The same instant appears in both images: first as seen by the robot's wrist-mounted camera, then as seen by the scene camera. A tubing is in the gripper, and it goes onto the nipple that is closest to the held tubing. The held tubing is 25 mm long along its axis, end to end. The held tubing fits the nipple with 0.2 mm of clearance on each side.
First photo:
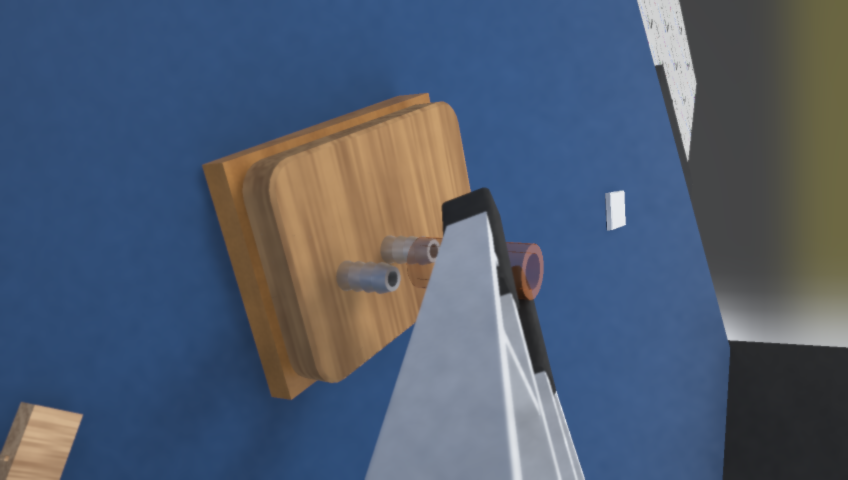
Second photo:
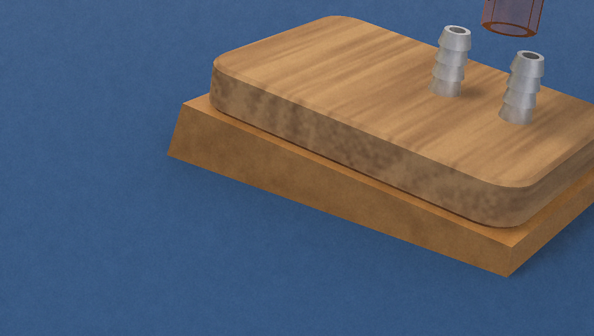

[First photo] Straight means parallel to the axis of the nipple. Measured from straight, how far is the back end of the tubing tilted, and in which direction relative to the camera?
4°, away from the camera

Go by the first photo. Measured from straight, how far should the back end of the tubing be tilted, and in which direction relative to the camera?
4°, toward the camera

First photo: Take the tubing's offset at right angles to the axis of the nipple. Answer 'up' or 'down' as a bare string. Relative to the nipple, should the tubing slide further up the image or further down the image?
down

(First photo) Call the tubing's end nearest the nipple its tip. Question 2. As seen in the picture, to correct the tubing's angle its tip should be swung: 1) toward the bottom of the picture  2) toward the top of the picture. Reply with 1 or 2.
1

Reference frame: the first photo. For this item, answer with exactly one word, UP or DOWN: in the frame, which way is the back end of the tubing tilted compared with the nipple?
DOWN

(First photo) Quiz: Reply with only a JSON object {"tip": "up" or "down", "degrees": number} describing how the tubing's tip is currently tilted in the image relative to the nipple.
{"tip": "up", "degrees": 2}

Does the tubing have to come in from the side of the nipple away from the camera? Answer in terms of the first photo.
Yes
